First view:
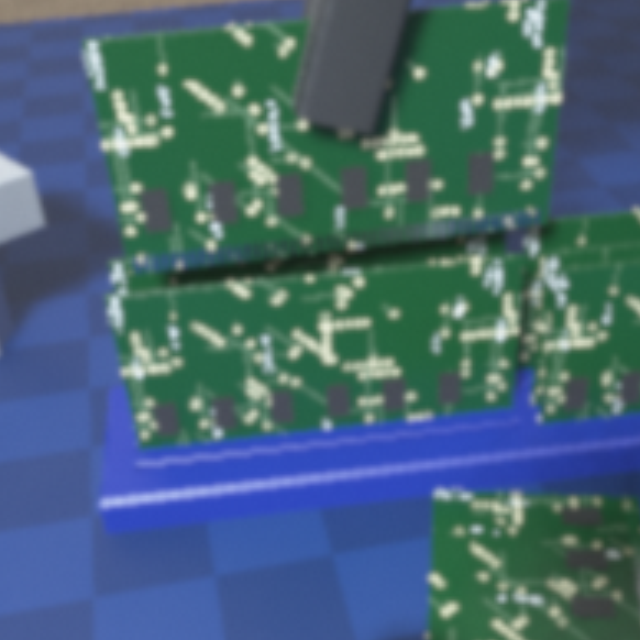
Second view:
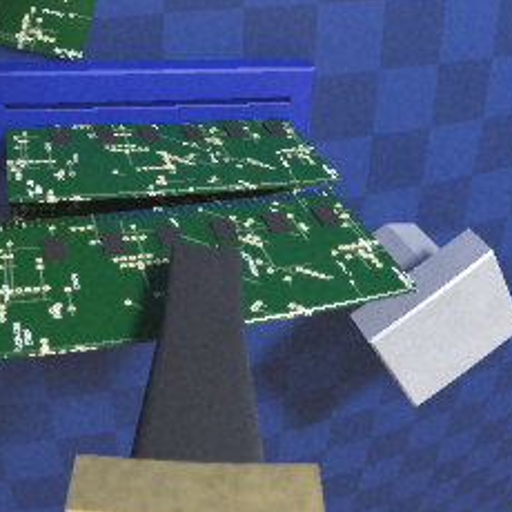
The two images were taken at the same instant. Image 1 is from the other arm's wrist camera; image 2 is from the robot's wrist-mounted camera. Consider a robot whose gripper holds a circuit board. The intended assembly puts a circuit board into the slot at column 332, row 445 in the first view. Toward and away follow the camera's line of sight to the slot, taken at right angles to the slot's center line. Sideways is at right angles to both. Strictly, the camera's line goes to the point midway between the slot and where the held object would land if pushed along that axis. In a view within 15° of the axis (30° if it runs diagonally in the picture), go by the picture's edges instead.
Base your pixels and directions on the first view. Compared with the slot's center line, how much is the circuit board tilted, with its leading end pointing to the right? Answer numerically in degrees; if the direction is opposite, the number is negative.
0.0
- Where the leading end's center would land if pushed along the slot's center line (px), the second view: [133, 132]

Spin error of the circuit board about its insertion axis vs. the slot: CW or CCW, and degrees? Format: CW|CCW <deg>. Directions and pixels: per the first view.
CCW 2.8

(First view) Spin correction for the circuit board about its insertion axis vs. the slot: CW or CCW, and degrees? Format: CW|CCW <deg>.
CW 2.8
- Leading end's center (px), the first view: [343, 247]
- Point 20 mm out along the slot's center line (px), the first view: [327, 379]
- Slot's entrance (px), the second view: [153, 104]

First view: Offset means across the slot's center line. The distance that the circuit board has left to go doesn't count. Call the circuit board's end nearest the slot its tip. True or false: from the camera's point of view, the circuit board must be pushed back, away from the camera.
False
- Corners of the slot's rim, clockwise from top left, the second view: [10, 104], [284, 97], [284, 103], [11, 110]
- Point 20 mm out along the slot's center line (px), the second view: [167, 130]

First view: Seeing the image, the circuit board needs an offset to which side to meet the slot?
The left

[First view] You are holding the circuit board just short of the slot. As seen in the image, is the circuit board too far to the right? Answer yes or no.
Yes
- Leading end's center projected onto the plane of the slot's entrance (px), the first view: [351, 418]
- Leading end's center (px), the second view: [166, 209]
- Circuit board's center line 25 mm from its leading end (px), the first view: [338, 139]
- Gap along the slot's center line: 49 mm
